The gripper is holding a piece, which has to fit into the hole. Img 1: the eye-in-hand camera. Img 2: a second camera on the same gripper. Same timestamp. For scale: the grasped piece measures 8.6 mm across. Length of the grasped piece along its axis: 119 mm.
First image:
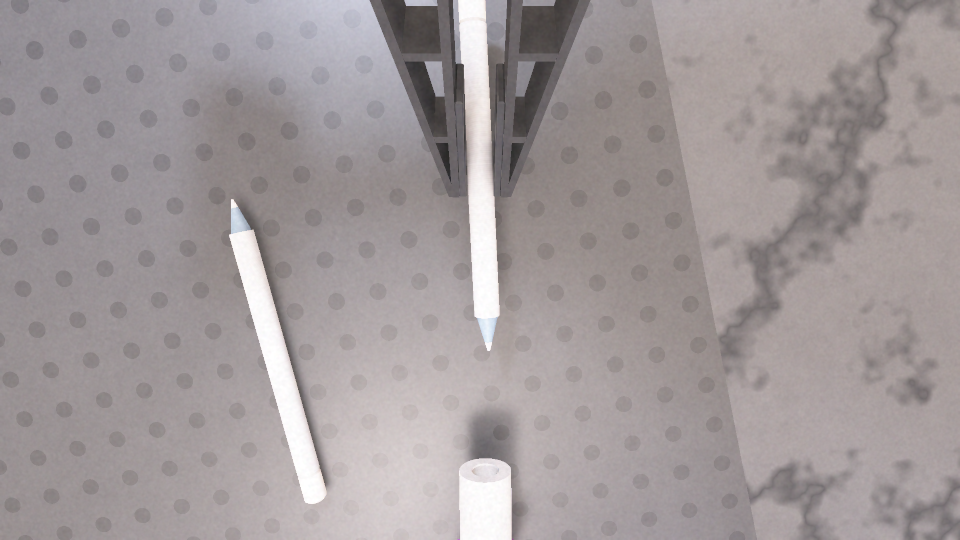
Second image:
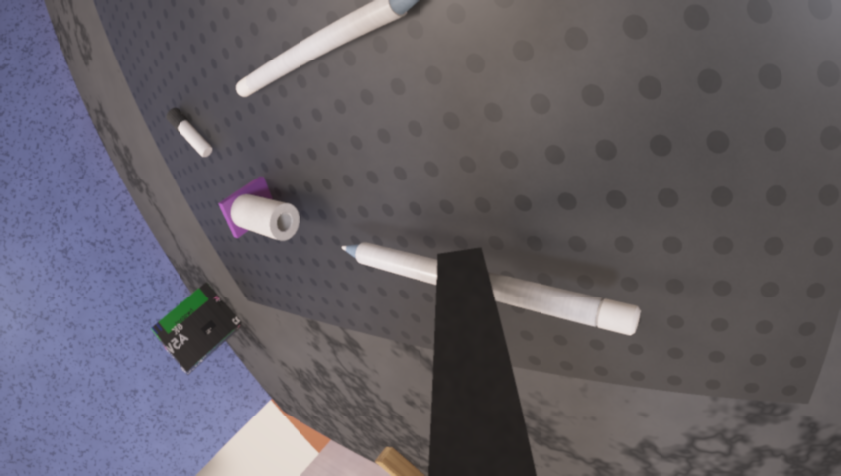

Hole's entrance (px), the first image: (485, 470)
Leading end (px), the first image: (488, 350)
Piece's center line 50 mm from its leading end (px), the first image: (481, 203)
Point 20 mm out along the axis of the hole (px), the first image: (484, 416)
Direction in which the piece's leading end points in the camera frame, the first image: [0.05, 0.99, 0.13]
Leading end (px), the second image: (342, 247)
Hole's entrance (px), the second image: (284, 222)
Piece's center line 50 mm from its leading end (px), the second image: (440, 272)
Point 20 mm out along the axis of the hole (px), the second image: (309, 229)
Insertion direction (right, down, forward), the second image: [-0.81, -0.19, 0.56]
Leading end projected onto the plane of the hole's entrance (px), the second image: (280, 228)
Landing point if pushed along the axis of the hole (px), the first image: (489, 474)

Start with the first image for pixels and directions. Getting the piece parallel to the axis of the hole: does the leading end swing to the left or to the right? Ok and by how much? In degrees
Left, 2°

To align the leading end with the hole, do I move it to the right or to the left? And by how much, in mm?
Left, 2 mm

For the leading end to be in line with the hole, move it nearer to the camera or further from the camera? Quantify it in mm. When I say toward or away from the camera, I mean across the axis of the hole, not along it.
Further, 3 mm

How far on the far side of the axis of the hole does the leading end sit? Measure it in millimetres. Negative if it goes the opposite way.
-3
